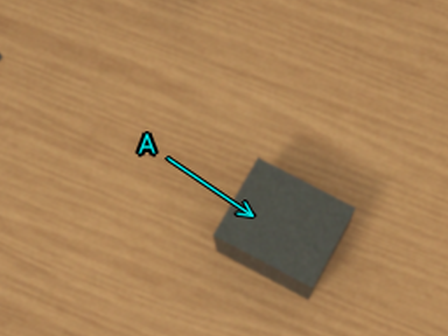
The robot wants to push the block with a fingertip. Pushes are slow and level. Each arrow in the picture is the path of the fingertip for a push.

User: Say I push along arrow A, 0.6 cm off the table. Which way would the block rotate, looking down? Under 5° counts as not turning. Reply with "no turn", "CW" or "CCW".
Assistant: no turn
